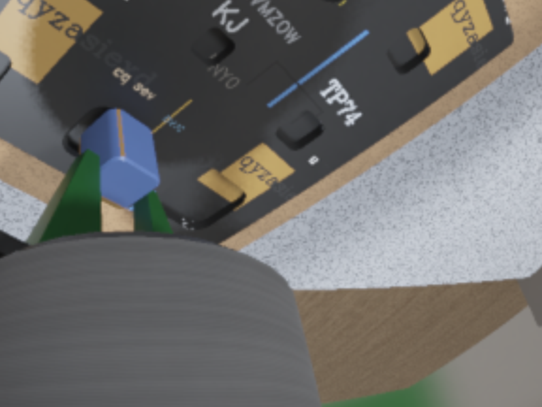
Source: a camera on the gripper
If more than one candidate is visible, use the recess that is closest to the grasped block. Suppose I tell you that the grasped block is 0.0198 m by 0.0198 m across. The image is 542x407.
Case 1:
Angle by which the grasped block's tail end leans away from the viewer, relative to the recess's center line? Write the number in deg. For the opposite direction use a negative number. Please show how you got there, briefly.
If it were straight, the grasped block would be seen about 41° from end-on
It's seen about 43° from end-on
Its tail end leans 43 - 41 = 2° away from the viewer, so its leading end points toward the viewer
So: 2
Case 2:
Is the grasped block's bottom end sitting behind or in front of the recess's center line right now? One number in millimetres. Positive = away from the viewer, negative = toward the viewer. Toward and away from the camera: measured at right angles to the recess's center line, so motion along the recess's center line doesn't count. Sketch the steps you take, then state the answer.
Leading end at (115, 134), recess at (105, 141)
Gap along the axis ≈ 1.6 mm
Pushed straight in, it lands at (115, 131)
Its miss has a component of 9.4 px toward the viewer
Scale that way ≈ 2.15 px/mm
Offset = 9.4 / 2.15 = 4.4 mm
So: -4.4
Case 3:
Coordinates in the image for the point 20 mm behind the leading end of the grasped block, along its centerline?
(119, 177)
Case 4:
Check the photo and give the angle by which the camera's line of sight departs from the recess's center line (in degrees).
41°
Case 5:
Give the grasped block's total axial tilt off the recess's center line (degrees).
3°
